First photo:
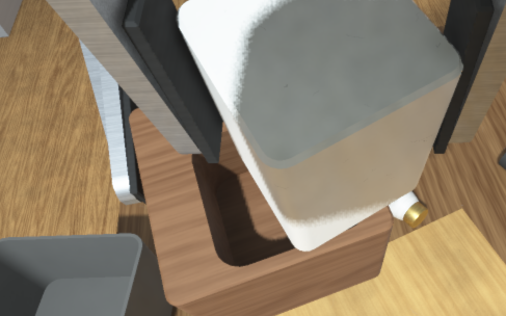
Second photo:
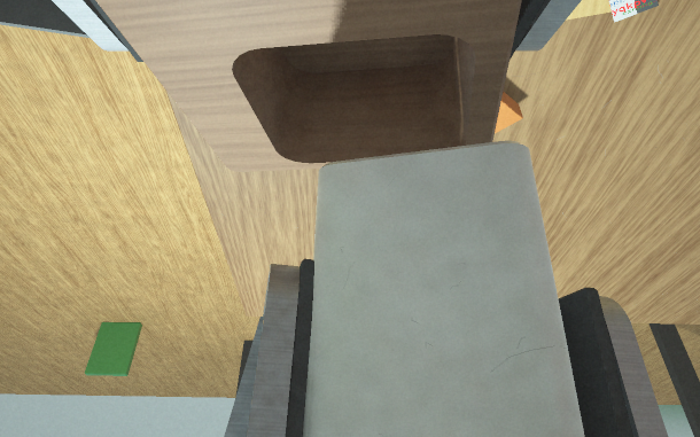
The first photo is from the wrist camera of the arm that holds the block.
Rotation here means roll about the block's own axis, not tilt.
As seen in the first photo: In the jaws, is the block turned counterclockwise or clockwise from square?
Counterclockwise

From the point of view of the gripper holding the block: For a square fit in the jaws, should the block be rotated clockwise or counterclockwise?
Clockwise

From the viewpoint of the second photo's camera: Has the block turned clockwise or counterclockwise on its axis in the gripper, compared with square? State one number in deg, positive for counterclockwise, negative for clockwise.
30
